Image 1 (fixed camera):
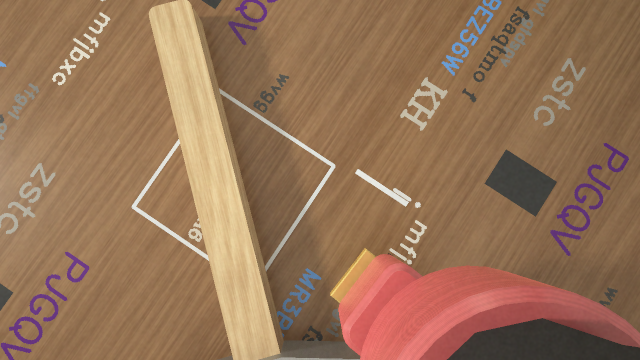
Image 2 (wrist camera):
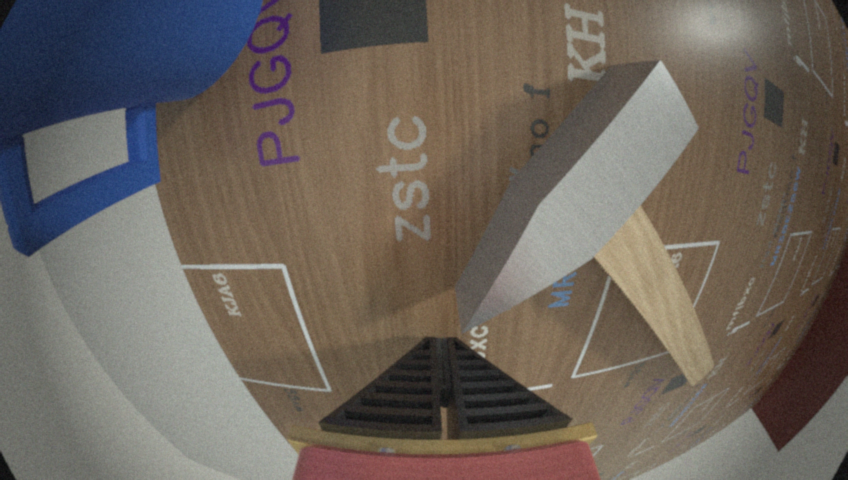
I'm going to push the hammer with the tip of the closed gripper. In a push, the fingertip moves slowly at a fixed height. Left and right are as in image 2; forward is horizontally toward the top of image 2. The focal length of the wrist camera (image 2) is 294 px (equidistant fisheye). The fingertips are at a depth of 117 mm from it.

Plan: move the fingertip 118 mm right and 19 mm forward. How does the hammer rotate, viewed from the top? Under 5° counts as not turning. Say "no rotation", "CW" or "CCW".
CCW
